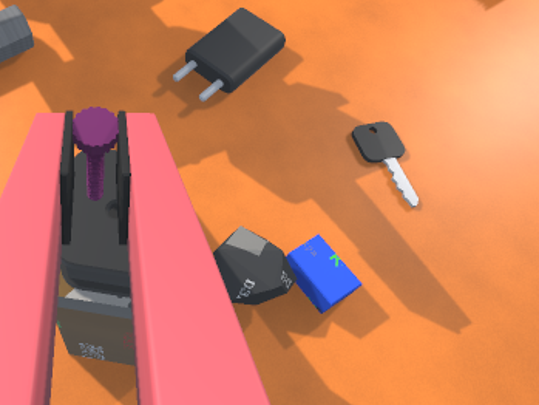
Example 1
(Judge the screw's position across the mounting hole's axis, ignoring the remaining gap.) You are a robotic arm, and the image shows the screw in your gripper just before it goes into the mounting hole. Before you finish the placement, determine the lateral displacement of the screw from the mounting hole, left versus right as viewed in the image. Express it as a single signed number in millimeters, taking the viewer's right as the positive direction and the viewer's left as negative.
-5.2 mm
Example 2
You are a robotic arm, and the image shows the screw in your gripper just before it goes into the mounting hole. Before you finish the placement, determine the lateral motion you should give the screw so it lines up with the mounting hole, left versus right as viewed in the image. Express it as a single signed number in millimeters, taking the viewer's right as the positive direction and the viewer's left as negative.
+5.2 mm
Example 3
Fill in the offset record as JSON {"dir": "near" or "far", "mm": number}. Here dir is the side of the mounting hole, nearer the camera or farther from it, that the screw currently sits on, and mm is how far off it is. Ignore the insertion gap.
{"dir": "near", "mm": 4.0}
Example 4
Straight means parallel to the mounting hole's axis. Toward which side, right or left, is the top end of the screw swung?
right
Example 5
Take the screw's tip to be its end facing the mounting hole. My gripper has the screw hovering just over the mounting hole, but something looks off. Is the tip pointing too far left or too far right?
Too far left.
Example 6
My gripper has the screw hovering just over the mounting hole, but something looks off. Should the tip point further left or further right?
Further right.
